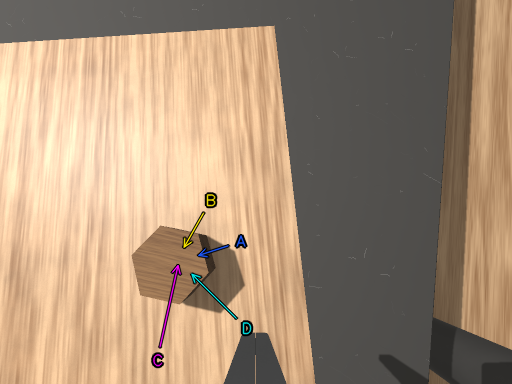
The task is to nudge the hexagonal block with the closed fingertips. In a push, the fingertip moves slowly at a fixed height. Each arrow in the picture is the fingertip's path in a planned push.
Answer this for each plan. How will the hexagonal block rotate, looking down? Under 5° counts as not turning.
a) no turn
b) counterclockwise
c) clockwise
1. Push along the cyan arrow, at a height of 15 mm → a
